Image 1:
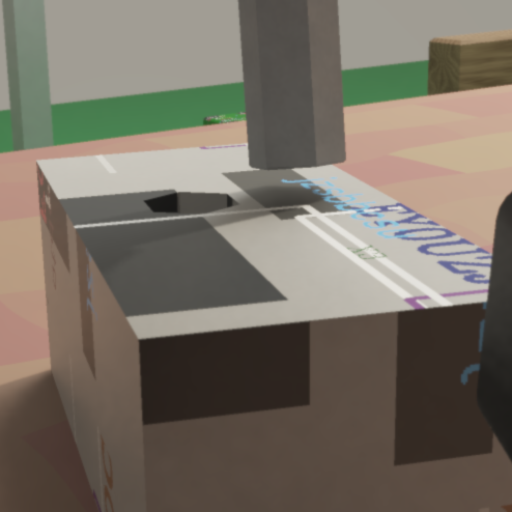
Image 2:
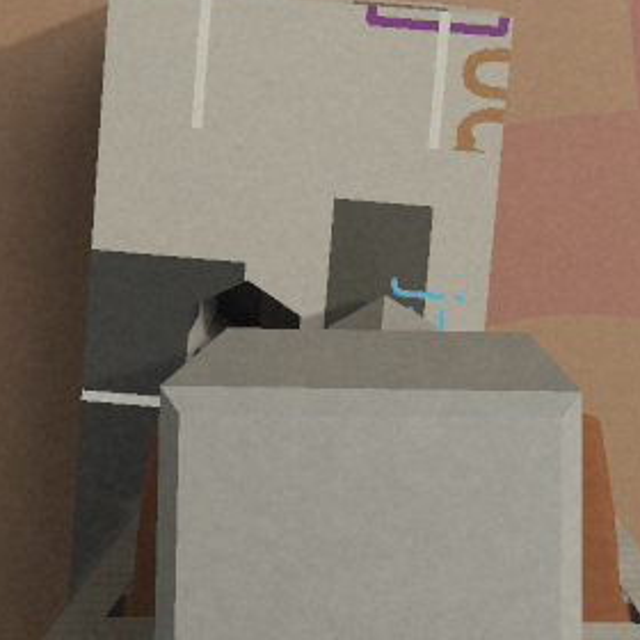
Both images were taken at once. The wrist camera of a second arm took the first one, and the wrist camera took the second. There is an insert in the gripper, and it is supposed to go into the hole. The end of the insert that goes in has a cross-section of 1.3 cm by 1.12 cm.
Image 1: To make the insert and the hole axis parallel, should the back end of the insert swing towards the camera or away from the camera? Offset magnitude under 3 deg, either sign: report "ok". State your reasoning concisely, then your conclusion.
If it were straight, the insert would be seen about 78° from end-on
It's seen about 86° from end-on
Its back end leans 86 - 78 = 8° away from the camera, so its tip points towards the camera
Answer: towards
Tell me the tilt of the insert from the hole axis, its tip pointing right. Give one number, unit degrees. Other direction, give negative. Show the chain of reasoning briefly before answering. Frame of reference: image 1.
Tip at [297, 165]
10 mm back along its center line: [292, 89]
If it were straight, that would be at [297, 90]
The difference has a component of 3.9 px left
At about 7.69 px/mm, that's 3.9 / 7.69 = 0.5 mm
Its back end leans asin(0.5 / 10) = 3° that way, so its tip points right
Answer: +3
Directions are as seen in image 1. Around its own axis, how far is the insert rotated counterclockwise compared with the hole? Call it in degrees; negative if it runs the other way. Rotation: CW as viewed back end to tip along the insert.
+4
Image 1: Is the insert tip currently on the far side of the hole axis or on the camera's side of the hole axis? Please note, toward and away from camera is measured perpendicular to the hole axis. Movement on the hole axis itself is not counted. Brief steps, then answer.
Image 1: tip at [297, 165], hole at [190, 202]
Image 2: tip at [384, 358], hole at [243, 342]
Let g be the gap along the axis, d the offset away from image 1's camera, and s the offset to the right in image 1
s ≈ 14.1 mm
In image 1 it looks 4.4 mm out along the axis: 0.97 g + 0.24 d - 0.01 s = 4.4
In image 2 it looks -3.8 mm out along the axis: 0.27 g - 0.96 d - 0.03 s = -3.8
Solving: g = 3.6 mm, d = 4.5 mm
Answer: far side
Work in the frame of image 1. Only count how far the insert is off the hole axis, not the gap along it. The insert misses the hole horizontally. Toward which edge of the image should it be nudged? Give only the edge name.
left
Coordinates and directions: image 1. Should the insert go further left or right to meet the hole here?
left
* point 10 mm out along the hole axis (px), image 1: [188, 126]
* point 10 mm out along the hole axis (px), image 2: [232, 368]
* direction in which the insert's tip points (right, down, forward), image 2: [0.01, 0.06, 1.00]
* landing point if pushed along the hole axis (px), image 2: [384, 349]
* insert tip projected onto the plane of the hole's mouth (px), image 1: [297, 192]
